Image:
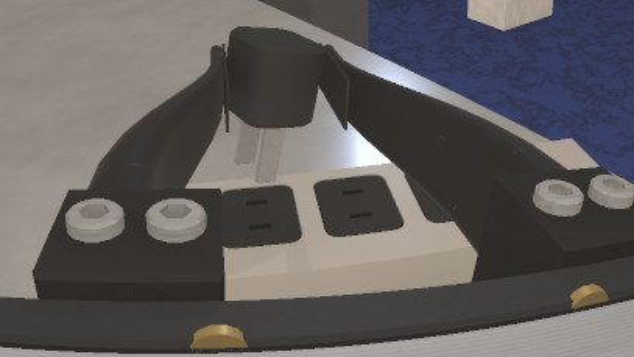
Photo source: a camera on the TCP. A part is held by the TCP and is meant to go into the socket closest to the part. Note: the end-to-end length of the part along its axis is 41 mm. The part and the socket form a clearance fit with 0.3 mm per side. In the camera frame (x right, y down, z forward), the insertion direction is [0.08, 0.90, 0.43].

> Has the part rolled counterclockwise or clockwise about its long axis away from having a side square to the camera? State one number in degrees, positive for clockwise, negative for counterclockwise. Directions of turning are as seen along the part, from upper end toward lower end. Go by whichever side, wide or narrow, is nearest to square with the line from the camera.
-33.5
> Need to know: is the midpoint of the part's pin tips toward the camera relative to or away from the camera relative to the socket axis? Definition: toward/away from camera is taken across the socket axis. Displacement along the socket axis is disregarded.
Toward
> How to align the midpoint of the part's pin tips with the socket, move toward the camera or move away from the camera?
Away
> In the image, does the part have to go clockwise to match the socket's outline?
Yes.
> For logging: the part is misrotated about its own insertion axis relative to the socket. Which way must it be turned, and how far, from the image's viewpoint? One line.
clockwise 24.9 degrees
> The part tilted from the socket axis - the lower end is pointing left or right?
Left
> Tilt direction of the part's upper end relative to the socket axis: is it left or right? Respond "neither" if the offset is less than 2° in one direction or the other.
Right
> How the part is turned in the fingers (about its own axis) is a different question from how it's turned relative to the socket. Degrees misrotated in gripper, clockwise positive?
-25.0°
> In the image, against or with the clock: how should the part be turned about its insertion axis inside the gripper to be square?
with the clock
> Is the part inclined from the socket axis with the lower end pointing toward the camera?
Yes
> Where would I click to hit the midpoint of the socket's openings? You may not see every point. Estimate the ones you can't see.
[258, 214]
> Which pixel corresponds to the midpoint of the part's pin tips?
[254, 172]
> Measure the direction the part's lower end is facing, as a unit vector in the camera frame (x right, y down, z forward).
[-0.15, 0.94, 0.30]
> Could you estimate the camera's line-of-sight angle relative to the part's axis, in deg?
65.2°
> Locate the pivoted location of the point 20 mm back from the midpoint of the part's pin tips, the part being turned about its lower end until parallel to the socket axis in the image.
[249, 112]
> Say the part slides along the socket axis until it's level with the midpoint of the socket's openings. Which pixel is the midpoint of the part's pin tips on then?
[258, 217]
